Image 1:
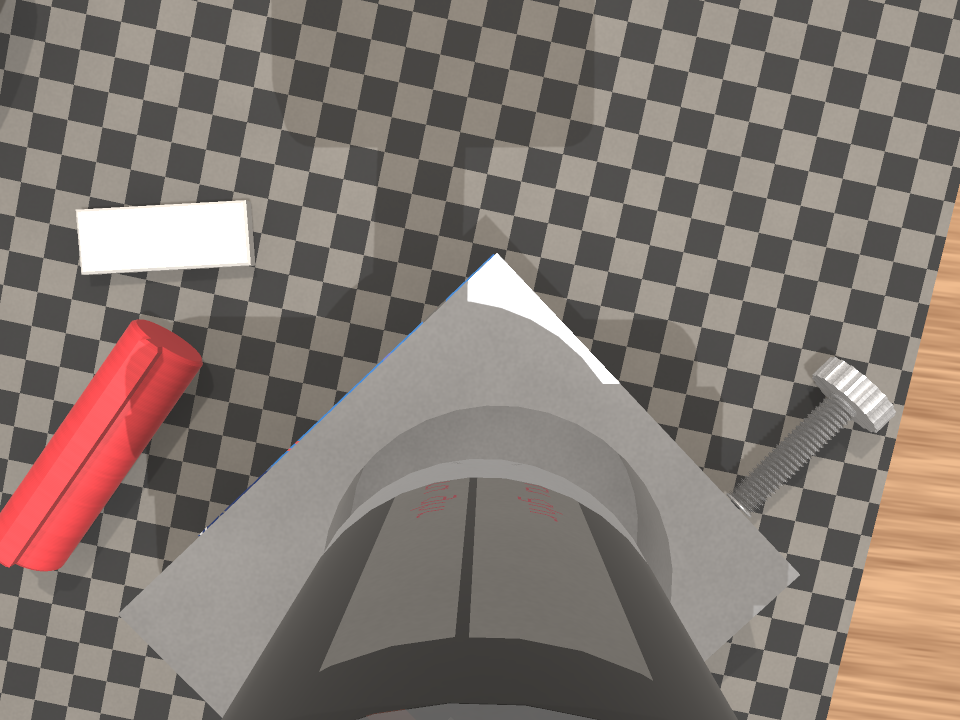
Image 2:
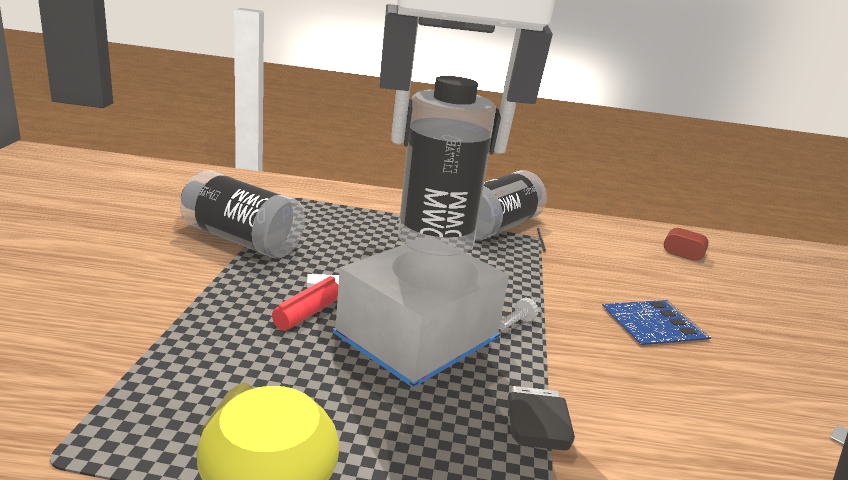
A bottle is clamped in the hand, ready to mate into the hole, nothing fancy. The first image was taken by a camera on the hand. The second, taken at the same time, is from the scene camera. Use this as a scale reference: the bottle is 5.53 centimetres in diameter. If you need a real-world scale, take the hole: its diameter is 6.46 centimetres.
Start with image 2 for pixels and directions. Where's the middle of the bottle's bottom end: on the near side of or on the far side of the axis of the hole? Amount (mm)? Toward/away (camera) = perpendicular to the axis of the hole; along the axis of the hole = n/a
0.4 mm to the near side

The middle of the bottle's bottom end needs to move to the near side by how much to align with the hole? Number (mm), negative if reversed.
-0.4

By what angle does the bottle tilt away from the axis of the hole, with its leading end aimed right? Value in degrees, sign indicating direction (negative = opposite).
0

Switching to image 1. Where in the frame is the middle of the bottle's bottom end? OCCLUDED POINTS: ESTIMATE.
[482, 630]

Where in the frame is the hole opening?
[497, 579]

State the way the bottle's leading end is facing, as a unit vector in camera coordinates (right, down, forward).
[0.00, -0.08, 1.00]

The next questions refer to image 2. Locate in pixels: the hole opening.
[435, 269]

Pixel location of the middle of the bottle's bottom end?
[436, 239]

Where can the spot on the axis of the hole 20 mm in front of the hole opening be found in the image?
[439, 245]

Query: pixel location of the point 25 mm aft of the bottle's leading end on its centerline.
[440, 207]

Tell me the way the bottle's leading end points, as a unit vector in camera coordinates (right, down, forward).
[-0.11, 0.90, 0.43]

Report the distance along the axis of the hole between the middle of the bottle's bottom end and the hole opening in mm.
24.6 mm

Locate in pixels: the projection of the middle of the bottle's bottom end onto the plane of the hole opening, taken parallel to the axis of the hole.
[432, 269]

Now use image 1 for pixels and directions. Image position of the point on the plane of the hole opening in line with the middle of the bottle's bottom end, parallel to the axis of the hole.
[482, 579]
